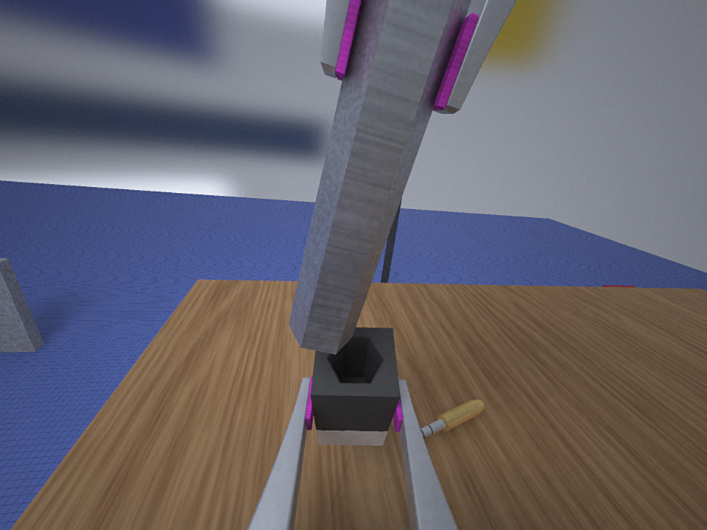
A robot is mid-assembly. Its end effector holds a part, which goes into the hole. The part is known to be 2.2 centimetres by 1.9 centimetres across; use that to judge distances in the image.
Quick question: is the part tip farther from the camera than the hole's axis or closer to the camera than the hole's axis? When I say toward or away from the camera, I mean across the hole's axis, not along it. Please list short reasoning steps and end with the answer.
Leading end at (320, 332), hole at (355, 358)
Gap along the axis ≈ 22.0 mm
Pushed straight in, it lands at (322, 364)
Its miss has a component of 5.5 px closer to the camera
Scale that way ≈ 2.36 px/mm
Offset = 5.5 / 2.36 = 2.3 mm
=> closer
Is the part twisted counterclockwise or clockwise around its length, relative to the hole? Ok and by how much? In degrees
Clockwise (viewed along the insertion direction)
1° clockwise
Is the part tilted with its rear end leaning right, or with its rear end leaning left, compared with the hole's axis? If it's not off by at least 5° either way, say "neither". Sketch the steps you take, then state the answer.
Leading end at (320, 332)
50 mm back along its center line: (361, 188)
If it were straight, that would be at (310, 204)
The difference has a component of 50.6 px right
At about 4.16 px/mm, that's 50.6 / 4.16 = 12.2 mm
Its rear end leans asin(12.2 / 50) = 14° that way, so its leading end points left
=> right
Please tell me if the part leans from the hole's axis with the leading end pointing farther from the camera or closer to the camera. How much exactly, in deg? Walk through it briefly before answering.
If it were straight, the part would be seen about 33° from end-on
It's seen about 50° from end-on
Its rear end leans 50 - 33 = 17° farther from the camera, so its leading end points closer to the camera
=> 17° closer
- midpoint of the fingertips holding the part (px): (388, 93)
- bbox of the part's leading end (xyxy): [292, 314, 346, 353]
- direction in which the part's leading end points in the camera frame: [-0.27, 0.86, 0.43]
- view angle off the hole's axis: 29°
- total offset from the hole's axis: 13.2 mm
